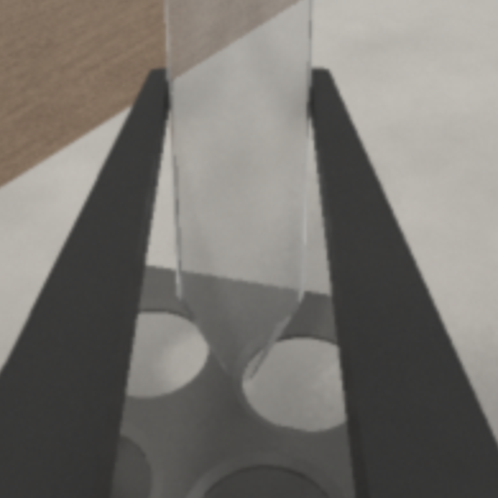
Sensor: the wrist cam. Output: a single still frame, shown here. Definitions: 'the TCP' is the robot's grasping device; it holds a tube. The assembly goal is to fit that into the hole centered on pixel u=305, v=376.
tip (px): (241, 369)
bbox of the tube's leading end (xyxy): [226, 358, 256, 381]
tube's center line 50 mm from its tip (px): (240, 152)
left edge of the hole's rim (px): (242, 375)
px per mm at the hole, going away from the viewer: 3.8
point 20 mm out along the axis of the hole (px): (307, 295)
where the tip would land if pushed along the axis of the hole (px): (241, 387)
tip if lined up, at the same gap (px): (305, 358)

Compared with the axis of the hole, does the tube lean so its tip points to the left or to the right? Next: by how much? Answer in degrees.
0°

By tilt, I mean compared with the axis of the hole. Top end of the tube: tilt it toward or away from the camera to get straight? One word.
away

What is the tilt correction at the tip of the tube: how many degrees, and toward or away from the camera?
2° toward the camera

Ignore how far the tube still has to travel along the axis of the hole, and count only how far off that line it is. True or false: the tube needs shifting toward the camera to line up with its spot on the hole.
False

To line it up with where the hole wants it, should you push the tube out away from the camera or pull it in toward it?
Push out
